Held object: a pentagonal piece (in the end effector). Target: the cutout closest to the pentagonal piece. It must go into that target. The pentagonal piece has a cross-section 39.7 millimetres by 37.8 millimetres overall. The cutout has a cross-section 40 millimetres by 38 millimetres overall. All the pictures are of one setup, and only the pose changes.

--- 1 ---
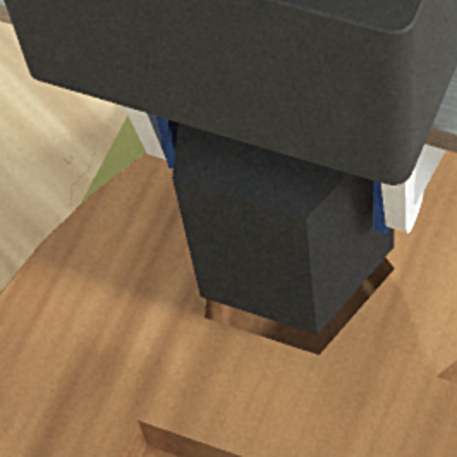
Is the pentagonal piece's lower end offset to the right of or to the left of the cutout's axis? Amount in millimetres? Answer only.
0.0 mm

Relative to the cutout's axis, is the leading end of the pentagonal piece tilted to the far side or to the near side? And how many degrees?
0°

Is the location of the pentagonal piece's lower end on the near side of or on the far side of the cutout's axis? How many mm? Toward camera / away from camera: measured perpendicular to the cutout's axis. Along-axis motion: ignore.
0.0 mm
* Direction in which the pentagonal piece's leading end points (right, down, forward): [0.05, 0.50, 0.86]

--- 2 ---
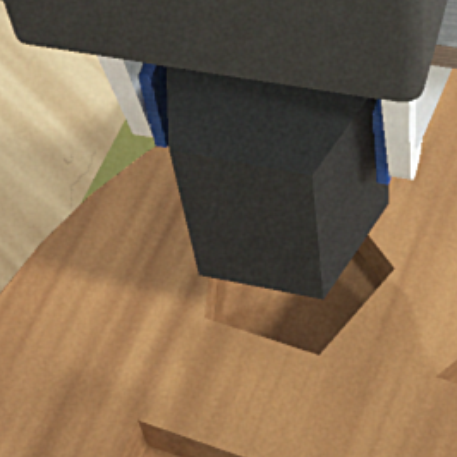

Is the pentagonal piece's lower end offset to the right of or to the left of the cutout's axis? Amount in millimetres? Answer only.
Left, 0.6 mm

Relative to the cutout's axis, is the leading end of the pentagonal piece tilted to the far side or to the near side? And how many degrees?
0°

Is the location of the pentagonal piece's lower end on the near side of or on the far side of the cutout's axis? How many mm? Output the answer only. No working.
Far side, 2.4 mm
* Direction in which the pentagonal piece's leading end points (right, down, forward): [0.05, 0.50, 0.86]

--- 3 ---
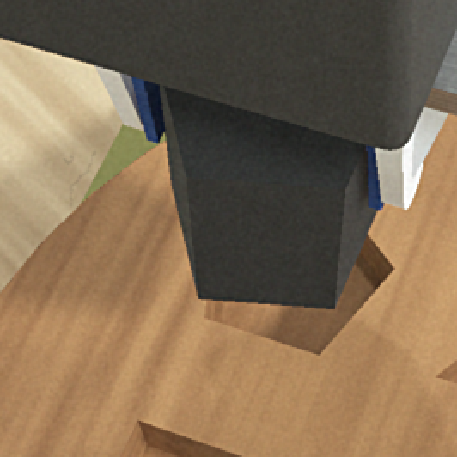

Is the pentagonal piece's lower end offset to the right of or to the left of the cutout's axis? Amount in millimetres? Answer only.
Left, 2.5 mm

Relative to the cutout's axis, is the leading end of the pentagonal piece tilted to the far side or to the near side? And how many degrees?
Far side, 3°

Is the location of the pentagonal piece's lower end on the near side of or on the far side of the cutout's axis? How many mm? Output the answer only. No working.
Near side, 7.1 mm
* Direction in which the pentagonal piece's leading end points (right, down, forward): [-0.02, 0.47, 0.88]

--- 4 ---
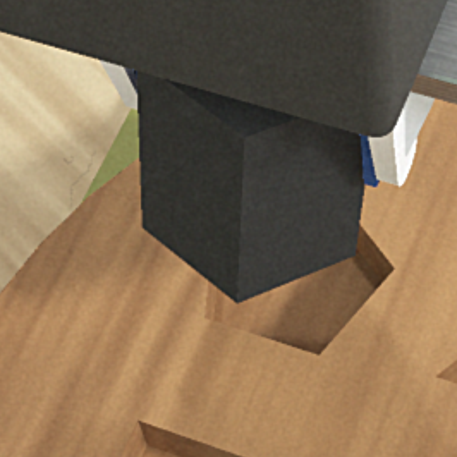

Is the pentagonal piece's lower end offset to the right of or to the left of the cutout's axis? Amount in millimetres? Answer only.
Left, 6.2 mm

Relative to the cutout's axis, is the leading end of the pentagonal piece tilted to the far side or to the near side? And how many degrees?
Near side, 8°

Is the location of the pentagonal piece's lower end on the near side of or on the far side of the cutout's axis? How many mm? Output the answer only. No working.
Near side, 3.5 mm
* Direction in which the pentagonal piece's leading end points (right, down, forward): [-0.06, 0.63, 0.78]

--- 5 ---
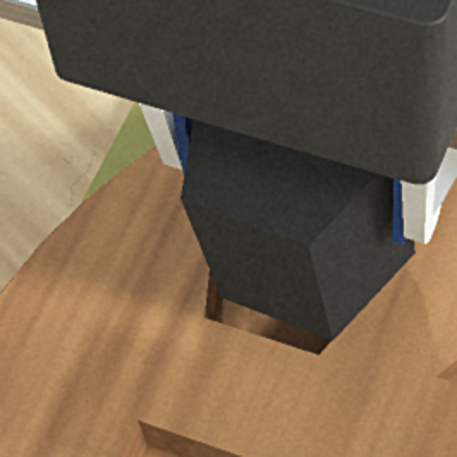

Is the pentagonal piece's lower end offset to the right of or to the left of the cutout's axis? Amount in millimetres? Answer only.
Right, 4.4 mm

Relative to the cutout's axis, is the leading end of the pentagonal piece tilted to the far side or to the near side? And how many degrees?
Far side, 4°

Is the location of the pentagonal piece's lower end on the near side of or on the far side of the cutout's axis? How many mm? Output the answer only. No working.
Far side, 0.4 mm
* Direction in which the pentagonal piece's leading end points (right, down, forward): [0.11, 0.43, 0.90]

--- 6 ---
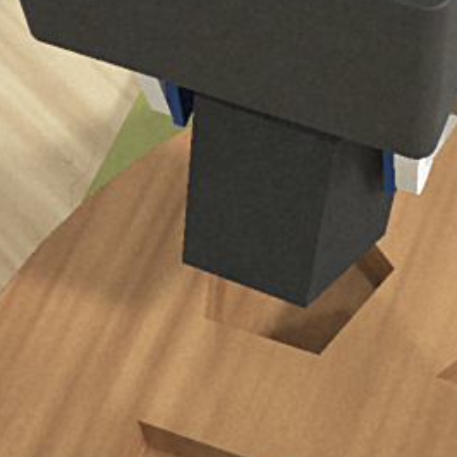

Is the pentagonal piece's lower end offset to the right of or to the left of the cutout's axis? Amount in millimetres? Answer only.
Left, 2.0 mm

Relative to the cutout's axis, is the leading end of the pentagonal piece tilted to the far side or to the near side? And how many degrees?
Near side, 9°

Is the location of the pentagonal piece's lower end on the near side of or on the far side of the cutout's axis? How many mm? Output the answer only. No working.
Near side, 3.0 mm
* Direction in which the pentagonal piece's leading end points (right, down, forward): [-0.11, 0.64, 0.76]

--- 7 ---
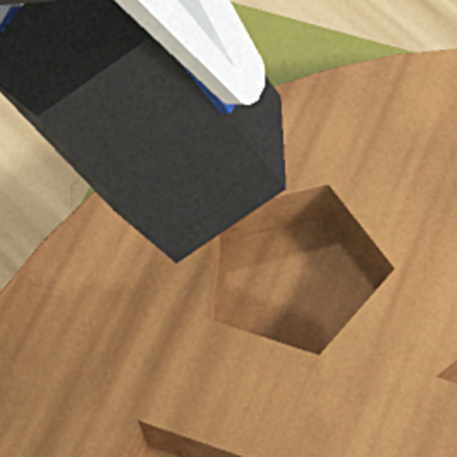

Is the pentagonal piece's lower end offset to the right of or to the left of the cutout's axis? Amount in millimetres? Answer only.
Left, 14.0 mm

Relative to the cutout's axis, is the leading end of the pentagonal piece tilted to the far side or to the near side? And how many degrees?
Near side, 13°

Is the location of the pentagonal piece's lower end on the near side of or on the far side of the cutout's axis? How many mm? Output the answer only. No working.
Far side, 7.9 mm
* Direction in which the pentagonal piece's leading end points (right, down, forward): [0.46, 0.56, 0.68]

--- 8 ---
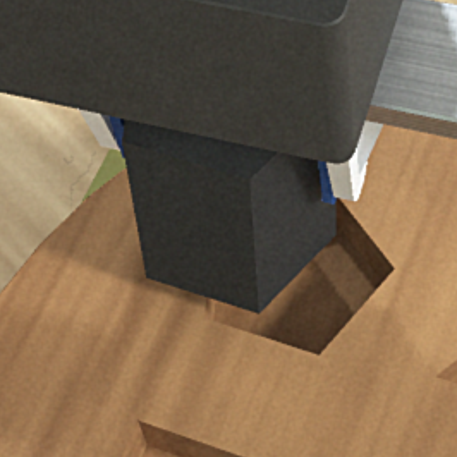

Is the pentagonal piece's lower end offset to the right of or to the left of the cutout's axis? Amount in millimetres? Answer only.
Left, 10.6 mm

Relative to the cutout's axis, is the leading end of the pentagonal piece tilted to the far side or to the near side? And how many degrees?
Near side, 5°

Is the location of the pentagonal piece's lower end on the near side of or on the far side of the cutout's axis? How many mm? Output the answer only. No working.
Far side, 8.5 mm
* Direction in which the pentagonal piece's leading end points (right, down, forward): [0.01, 0.58, 0.82]
